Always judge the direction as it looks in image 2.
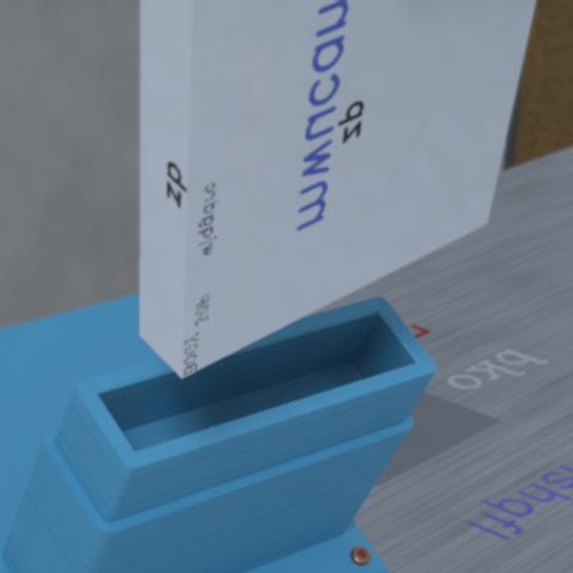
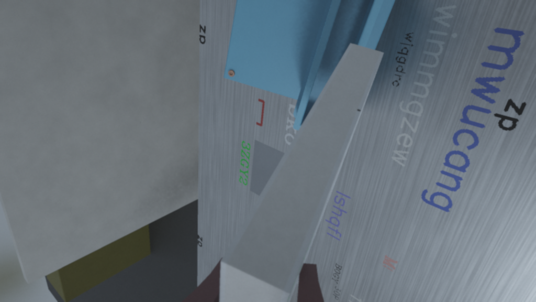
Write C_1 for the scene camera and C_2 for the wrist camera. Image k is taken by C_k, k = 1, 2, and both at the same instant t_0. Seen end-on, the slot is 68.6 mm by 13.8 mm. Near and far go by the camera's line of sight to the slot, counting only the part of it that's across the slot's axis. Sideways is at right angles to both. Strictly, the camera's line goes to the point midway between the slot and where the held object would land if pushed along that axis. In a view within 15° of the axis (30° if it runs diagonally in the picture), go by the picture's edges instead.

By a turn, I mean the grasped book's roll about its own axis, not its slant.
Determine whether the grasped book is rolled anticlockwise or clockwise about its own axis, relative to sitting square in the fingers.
Clockwise
